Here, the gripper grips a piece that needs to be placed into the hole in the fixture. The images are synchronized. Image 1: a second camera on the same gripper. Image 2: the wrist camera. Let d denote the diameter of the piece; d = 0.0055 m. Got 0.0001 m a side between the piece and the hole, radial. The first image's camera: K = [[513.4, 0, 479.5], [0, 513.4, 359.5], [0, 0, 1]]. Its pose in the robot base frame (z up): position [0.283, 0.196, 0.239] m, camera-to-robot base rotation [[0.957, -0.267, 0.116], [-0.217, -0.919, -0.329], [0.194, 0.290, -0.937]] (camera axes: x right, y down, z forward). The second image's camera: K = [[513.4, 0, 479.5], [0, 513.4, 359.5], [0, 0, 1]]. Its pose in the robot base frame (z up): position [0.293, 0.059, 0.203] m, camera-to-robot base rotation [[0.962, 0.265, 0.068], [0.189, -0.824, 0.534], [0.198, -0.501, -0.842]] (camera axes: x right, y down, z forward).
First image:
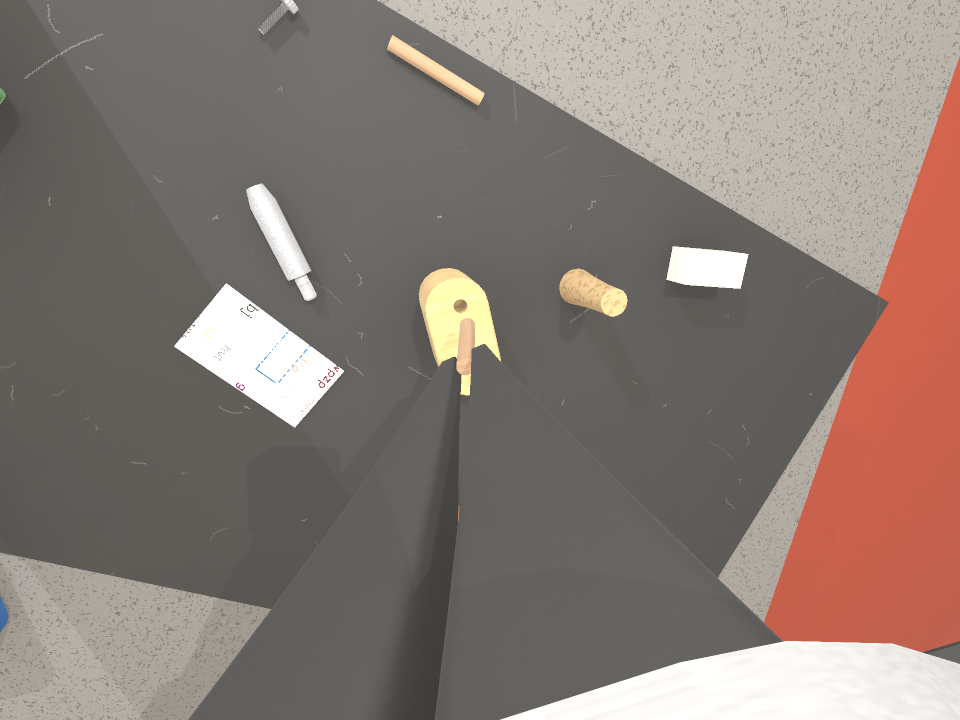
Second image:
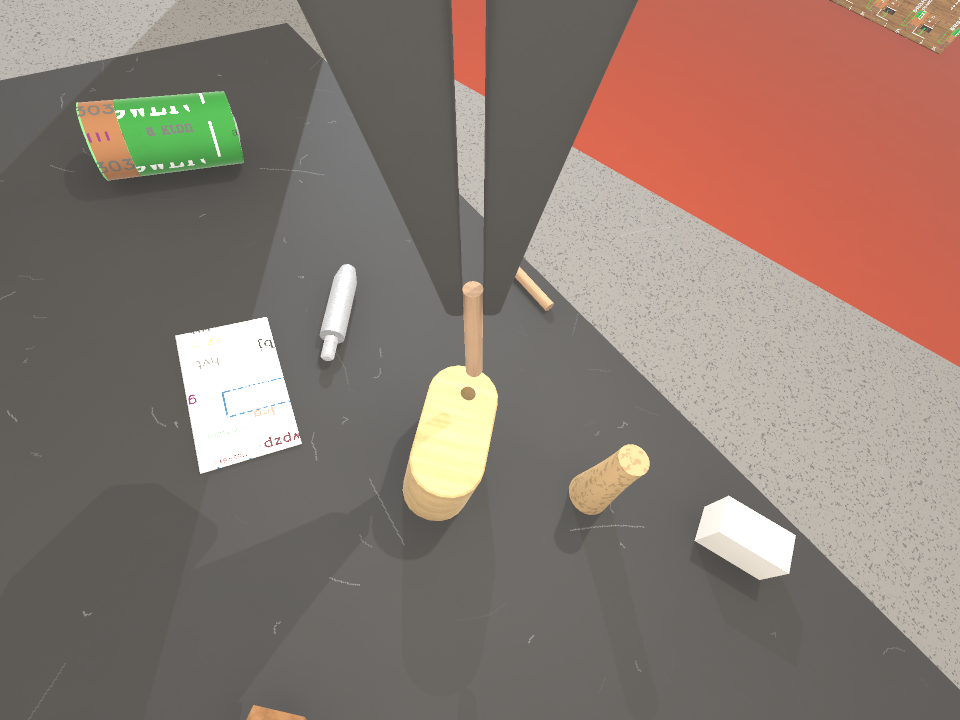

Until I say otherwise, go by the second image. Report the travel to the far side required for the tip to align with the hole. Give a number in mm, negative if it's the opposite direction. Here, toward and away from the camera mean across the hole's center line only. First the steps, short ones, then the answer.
The second image: tip at (474, 369), hole at (468, 393)
The first image: tip at (467, 324), hole at (460, 306)
Let g be the gap along the axis, d the offset away from the second image's camera, and s the offset to the right in the second image
s ≈ -1.1 mm
In the second image it looks 7.9 mm out along the axis: 0.48 g + 0.88 d + 0.01 s = 7.9
In the first image it looks 6.9 mm out along the axis: 0.25 g - 0.81 d + 0.52 s = 6.9
Solving: g = 21.3 mm, d = -2.6 mm
Final answer: 2.6
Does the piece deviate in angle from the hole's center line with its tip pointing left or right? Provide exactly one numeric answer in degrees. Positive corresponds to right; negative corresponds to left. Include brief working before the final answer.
Tip at (474, 369)
30 mm back along its center line: (473, 315)
If it were straight, that would be at (494, 318)
The difference has a component of 20.3 px left
At about 3.56 px/mm, that's 20.3 / 3.56 = 5.7 mm
Its tail end leans asin(5.7 / 30) = 11° that way, so its tip points right
Final answer: 11
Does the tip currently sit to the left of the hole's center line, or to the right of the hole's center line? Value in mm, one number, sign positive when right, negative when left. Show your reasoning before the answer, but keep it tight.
Tip at (474, 369), hole at (468, 393)
Gap along the axis ≈ 21.5 mm
Pushed straight in, it lands at (463, 398)
Its miss has a component of 3.0 px left
Scale that way ≈ 2.72 px/mm
Offset = 3.0 / 2.72 = 1.1 mm
Final answer: -1.1
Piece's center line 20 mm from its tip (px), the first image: (466, 342)
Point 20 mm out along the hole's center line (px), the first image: (469, 316)
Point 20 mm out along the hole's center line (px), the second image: (478, 366)
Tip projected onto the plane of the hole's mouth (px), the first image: (458, 313)
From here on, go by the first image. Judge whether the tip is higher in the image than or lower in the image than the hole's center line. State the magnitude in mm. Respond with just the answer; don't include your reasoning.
2.8 mm lower
